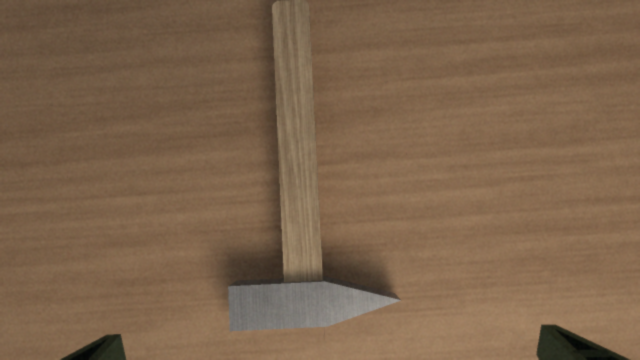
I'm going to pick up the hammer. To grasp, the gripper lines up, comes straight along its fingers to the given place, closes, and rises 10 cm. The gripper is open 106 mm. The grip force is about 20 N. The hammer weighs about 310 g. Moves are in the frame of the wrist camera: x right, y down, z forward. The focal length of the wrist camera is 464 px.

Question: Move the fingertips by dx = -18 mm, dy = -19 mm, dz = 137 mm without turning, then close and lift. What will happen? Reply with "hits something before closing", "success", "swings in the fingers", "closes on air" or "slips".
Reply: success

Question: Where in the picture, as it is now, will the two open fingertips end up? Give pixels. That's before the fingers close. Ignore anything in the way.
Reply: (196, 224) and (388, 219)
